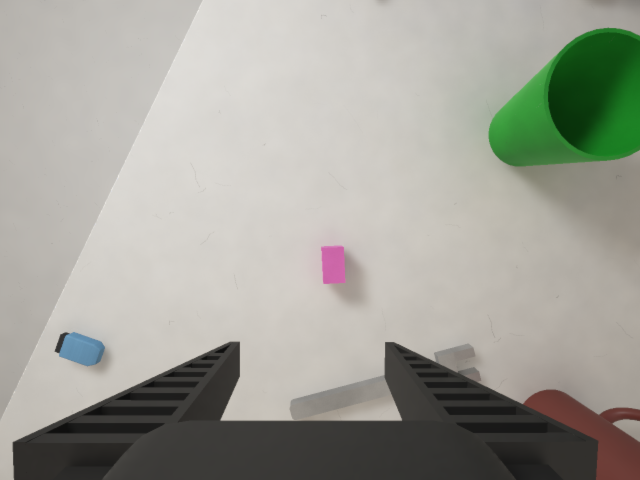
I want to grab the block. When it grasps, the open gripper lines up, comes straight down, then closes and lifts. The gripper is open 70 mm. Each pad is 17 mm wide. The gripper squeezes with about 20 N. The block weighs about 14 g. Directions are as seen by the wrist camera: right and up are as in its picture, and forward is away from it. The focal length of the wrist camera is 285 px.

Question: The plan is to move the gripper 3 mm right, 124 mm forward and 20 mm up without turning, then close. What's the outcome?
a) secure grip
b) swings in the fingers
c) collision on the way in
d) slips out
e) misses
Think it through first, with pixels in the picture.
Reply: Open fingertips: (280, 280) and (356, 281)
Their height above the table: 25 mm
Way in: clear.
Between the pads: nothing. They close 3 mm short of it.
Answer: e
